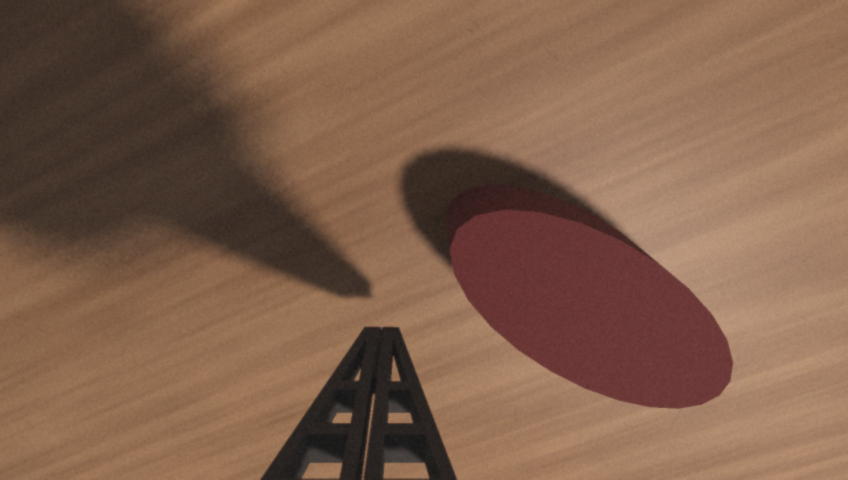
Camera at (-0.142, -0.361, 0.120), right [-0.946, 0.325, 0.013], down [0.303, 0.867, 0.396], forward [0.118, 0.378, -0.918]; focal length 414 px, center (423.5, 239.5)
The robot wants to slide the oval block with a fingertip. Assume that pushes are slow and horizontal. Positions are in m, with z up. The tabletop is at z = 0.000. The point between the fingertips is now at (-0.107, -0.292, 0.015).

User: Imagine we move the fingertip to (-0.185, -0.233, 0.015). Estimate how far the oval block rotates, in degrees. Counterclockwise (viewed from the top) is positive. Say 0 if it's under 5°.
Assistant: 0

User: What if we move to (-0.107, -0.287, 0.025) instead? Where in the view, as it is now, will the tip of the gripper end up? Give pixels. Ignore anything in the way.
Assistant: (386, 369)

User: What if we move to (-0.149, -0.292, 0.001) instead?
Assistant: (506, 271)

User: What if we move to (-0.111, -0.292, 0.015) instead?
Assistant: (395, 330)
